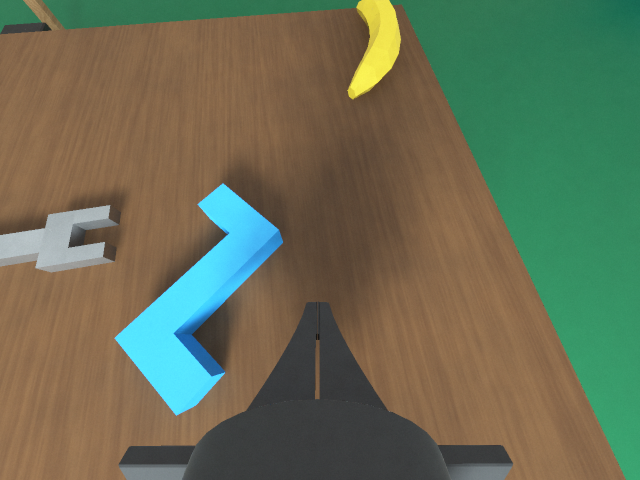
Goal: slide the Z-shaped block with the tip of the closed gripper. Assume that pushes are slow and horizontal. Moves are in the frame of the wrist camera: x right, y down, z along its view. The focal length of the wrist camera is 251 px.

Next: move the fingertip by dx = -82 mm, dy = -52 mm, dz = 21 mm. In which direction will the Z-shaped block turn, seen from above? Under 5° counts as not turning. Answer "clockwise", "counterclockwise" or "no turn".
counterclockwise

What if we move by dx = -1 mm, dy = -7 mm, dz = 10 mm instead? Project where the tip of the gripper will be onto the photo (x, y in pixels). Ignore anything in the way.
(315, 290)

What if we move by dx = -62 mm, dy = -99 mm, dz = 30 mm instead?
(238, 168)

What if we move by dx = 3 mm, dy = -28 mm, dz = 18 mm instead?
(322, 259)

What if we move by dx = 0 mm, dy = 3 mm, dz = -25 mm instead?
(317, 320)

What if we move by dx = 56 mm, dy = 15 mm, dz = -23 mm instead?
(415, 340)
